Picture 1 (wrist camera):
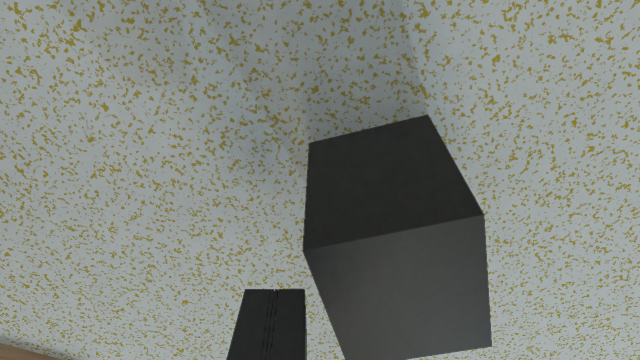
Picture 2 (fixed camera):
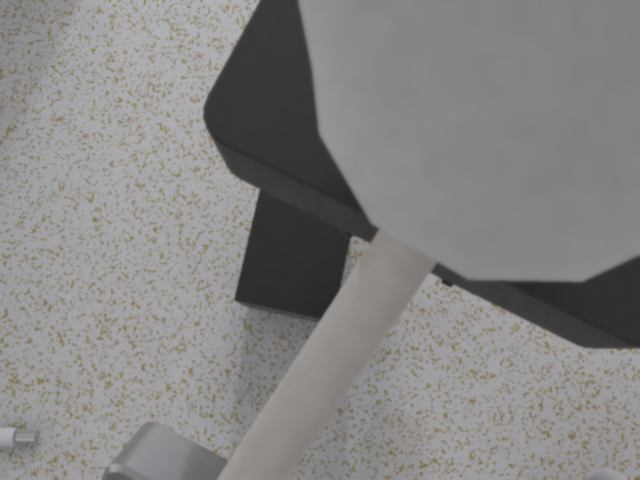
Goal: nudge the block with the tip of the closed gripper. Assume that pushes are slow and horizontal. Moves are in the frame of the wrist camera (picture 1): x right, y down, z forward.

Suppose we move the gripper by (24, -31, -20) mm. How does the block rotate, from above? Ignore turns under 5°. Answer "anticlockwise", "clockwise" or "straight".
clockwise

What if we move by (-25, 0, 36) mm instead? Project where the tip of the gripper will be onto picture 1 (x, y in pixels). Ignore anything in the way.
(229, 283)

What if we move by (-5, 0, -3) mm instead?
(262, 313)

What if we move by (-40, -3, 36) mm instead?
(194, 277)

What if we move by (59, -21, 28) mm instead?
(424, 238)

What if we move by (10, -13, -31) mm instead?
(302, 300)

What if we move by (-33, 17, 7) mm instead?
(189, 351)
